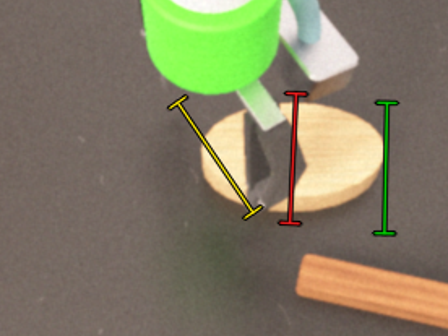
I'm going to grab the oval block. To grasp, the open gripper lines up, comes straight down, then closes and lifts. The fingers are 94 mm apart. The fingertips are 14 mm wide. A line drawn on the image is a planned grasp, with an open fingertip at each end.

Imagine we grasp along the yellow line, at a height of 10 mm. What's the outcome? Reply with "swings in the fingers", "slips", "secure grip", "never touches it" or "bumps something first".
slips
